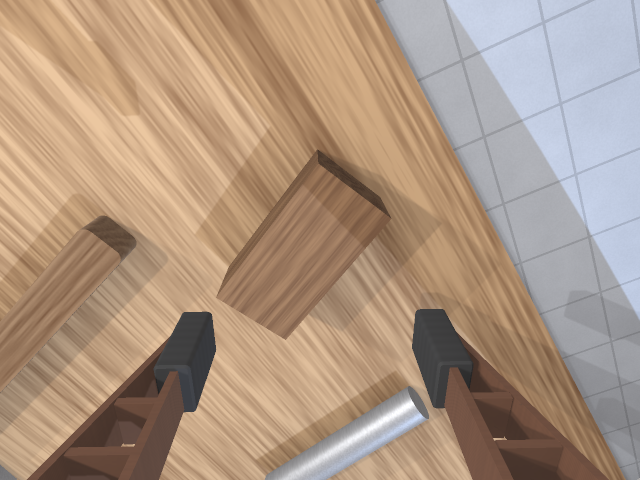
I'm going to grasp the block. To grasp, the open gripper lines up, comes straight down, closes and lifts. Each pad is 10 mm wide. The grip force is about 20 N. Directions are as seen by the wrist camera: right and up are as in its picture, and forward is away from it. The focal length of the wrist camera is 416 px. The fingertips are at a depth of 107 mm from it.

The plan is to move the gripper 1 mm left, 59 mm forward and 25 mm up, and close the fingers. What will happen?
A finger hits the block on the way in.

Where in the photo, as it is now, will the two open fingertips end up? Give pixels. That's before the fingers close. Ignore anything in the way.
(250, 236) and (378, 235)
